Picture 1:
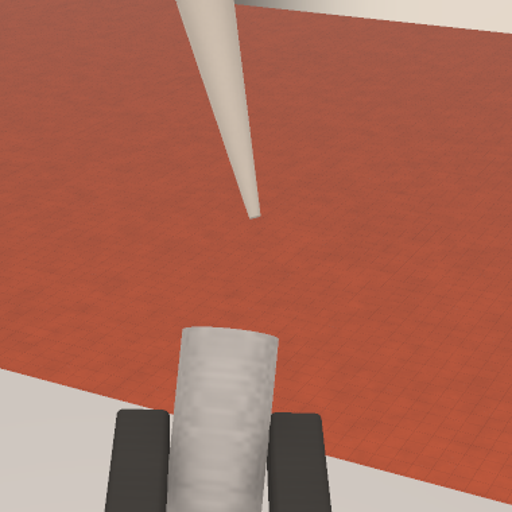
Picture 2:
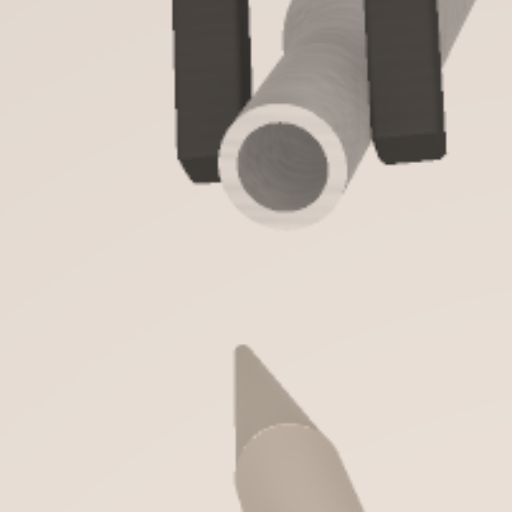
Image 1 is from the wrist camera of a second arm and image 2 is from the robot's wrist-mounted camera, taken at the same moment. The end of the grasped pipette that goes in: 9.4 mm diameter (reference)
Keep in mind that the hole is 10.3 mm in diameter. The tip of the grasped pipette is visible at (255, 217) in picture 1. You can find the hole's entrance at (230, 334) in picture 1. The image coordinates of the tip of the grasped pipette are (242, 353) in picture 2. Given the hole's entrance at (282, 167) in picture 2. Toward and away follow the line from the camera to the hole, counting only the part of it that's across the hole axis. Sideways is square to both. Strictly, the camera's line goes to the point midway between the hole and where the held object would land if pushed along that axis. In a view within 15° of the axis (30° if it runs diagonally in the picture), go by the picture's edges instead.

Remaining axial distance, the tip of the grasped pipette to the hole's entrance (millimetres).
21.3 mm
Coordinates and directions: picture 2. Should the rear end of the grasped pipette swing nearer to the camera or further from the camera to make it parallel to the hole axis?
further
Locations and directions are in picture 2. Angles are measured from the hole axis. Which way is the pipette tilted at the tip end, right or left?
Left
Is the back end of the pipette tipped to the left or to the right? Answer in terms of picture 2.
right
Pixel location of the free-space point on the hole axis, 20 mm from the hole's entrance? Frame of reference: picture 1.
(243, 204)
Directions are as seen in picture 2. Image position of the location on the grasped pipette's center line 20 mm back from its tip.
(265, 413)
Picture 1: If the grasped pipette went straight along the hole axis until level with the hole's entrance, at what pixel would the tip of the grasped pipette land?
(241, 346)
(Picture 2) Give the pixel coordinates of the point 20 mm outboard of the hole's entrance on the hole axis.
(245, 225)
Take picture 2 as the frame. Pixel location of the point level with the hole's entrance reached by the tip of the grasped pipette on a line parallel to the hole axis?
(281, 283)
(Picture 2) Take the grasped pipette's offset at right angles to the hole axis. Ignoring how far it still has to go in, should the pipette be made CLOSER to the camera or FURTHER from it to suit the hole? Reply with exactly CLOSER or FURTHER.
CLOSER
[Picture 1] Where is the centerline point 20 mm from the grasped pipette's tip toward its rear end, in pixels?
(227, 98)
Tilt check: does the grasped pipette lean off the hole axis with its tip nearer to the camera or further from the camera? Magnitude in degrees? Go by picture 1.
further, 3°
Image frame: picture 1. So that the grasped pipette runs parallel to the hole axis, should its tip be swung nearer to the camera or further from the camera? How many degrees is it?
nearer, 3°
